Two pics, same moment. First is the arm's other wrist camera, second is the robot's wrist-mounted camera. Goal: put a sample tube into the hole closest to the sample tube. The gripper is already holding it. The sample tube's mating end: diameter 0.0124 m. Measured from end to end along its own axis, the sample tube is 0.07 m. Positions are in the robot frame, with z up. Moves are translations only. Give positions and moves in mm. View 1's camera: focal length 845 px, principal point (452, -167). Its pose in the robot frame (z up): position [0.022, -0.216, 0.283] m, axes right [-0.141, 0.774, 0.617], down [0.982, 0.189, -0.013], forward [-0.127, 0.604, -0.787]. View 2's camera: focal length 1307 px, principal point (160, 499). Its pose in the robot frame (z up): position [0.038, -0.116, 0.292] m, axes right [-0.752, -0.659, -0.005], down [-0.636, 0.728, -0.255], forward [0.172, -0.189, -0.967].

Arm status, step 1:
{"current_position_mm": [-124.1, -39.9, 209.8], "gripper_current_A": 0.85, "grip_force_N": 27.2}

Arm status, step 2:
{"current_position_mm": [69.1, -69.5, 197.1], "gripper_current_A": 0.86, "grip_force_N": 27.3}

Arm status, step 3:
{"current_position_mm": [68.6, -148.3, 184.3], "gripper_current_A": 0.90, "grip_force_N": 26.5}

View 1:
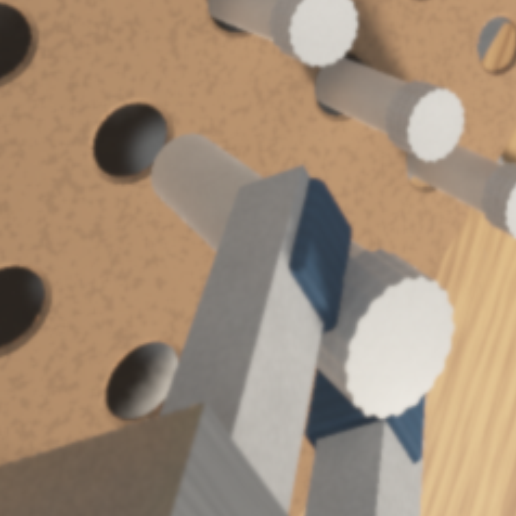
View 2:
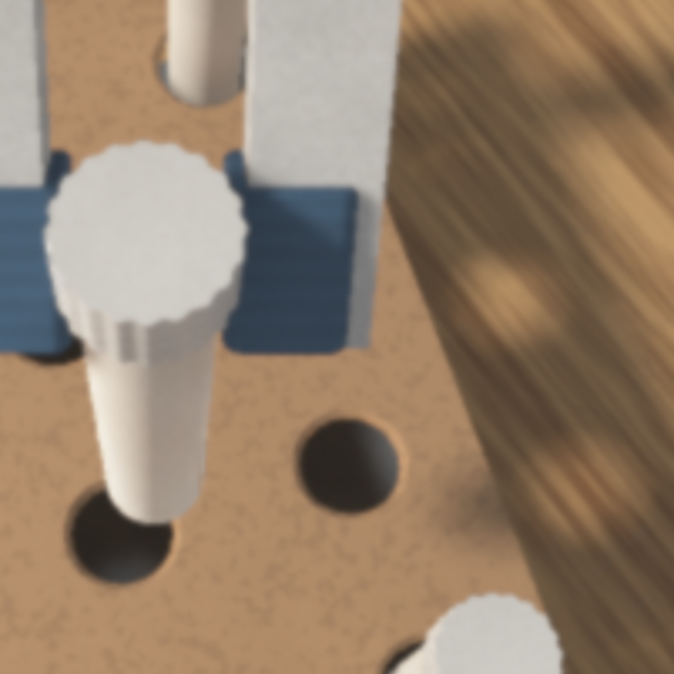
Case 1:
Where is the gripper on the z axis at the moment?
184.3
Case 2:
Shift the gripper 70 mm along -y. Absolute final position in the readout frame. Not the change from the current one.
[68.6, -218.3, 184.3]
